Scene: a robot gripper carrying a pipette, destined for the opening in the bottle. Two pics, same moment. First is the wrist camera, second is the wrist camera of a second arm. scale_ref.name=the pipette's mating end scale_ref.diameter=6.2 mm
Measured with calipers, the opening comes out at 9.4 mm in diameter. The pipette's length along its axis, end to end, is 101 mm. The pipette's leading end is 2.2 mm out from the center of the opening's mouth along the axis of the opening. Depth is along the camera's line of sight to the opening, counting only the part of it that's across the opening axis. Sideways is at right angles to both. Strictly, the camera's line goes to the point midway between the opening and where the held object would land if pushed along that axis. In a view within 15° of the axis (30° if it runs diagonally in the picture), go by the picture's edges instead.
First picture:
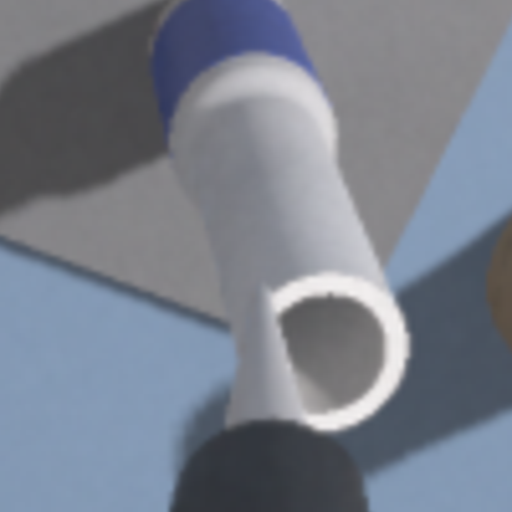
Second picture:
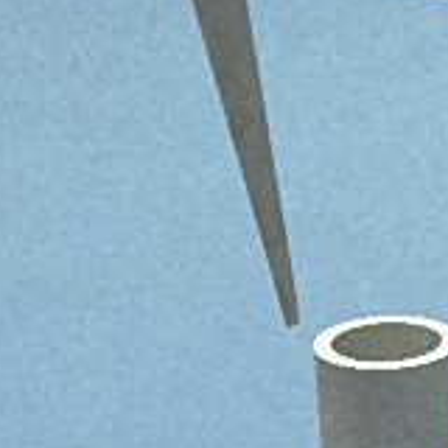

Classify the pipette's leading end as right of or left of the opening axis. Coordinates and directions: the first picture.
Left

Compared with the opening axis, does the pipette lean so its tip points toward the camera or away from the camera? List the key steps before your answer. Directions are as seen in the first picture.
Tip at [261, 292]
30 mm back along its center line: [265, 419]
If it were straight, that would be at [311, 468]
The difference has a component of 58.5 px toward the camera
At about 15.32 px/mm, that's 58.5 / 15.32 = 3.8 mm
Its back end leans asin(3.8 / 30) = 7° that way, so its tip points away from the camera
Answer: Away

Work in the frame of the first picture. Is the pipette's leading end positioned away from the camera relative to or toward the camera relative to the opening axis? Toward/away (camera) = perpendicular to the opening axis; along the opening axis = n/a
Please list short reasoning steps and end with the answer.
The first picture: tip at [261, 292], opening at [323, 354]
The second picture: tip at [293, 323], opening at [386, 341]
Let g be the gap along the axis, d the offset away from the first picture's camera, and s the offset to the right in the first picture
s ≈ -2.9 mm
In the first picture it looks -5.6 mm out along the axis: 0.39 g + 0.92 d + 0.02 s = -5.6
In the second picture it looks 1.8 mm out along the axis: 0.94 g - 0.11 d + 0.34 s = 1.8
Solving: g = 2.2 mm, d = -6.9 mm
Answer: Toward

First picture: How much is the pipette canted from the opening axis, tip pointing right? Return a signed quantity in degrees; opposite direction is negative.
3
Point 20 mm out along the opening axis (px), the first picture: [361, 468]
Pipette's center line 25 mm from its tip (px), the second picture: [224, 20]
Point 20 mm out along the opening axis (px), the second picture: [373, 101]
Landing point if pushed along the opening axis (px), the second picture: [295, 349]
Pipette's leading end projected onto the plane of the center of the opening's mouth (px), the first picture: [257, 281]
